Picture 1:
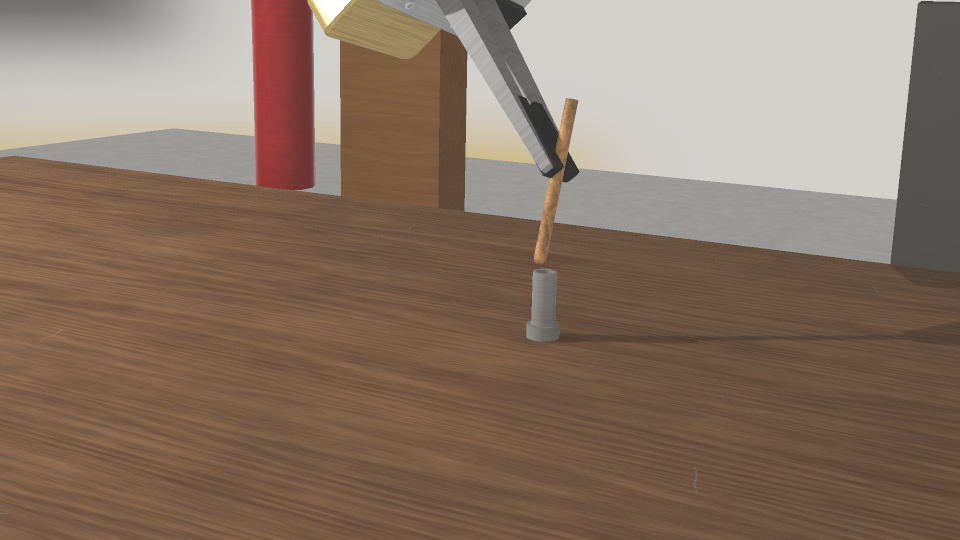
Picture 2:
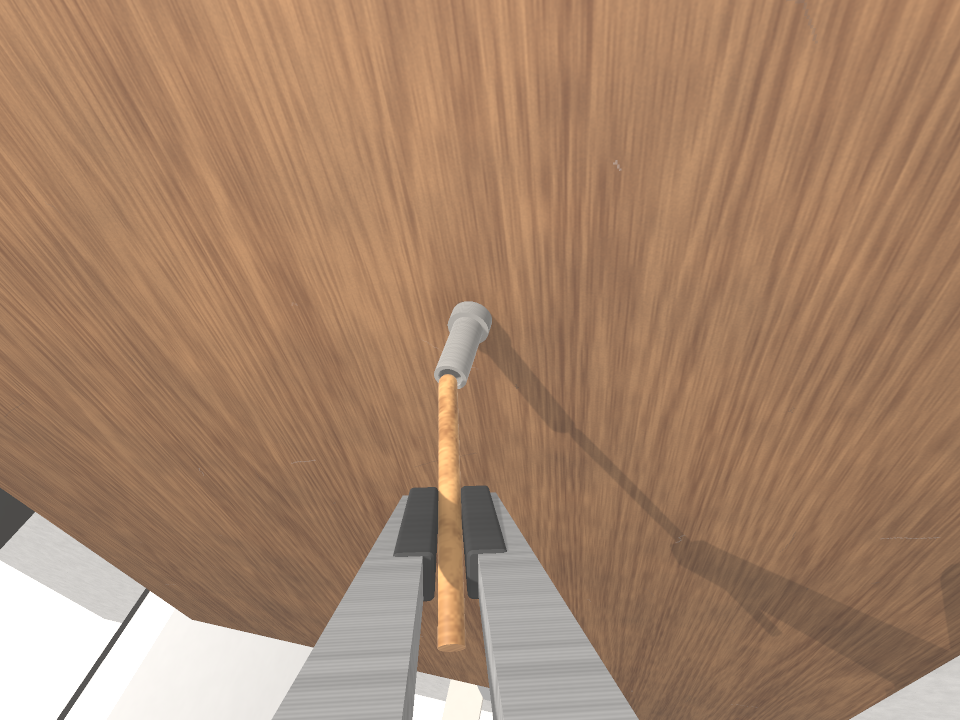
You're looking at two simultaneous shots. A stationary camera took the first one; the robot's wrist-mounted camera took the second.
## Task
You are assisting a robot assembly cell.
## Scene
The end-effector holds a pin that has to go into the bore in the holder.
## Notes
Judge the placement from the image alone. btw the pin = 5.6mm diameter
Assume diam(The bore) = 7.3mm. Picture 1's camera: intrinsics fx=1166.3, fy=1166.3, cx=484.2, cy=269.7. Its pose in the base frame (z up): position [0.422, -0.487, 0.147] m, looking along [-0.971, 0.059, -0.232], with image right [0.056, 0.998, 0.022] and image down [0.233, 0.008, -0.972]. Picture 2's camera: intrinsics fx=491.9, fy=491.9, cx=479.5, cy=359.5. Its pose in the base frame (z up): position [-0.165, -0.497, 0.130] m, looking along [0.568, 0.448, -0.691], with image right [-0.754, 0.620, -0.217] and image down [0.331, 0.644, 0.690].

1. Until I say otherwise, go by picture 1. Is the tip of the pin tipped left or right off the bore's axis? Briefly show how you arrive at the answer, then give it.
Tip at [538, 264]
50 mm back along its center line: [561, 151]
If it were straight, that would be at [542, 149]
The difference has a component of 19.0 px right
At about 2.33 px/mm, that's 19.0 / 2.33 = 8.2 mm
Its rear end leans asin(8.2 / 50) = 9° that way, so its tip points left
Answer: Left
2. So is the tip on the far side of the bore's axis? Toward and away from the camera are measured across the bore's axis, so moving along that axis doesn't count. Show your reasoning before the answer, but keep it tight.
Picture 1: tip at [538, 264], bore at [544, 271]
Picture 2: tip at [447, 376], bore at [450, 377]
Let g be the gap along the axis, d the offset away from picture 1's camera, and s the offset to the right in picture 1
s ≈ -2.7 mm
In picture 1 it looks 3.0 mm out along the axis: 0.97 g + 0.23 d = 3.0
In picture 2 it looks -0.1 mm out along the axis: 0.76 g - 0.49 d + 0.43 s = -0.1
Solving: g = 2.6 mm, d = 1.9 mm
Answer: Yes
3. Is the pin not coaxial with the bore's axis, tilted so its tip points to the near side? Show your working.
If it were straight, the pin would be seen about 77° from end-on
It's seen about 90° from end-on
Its rear end leans 90 - 77 = 13° to the far side, so its tip points to the near side
Answer: Yes
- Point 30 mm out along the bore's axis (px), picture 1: [547, 203]
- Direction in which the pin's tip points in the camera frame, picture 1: [-0.20, 0.98, 0.02]
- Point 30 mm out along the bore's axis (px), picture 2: [421, 457]
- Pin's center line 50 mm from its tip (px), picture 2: [450, 536]
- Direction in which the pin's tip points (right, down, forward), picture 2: [-0.06, -0.72, 0.69]
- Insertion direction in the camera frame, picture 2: [0.22, -0.69, 0.69]
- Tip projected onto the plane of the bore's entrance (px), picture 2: [450, 370]
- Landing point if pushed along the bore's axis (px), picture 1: [538, 270]
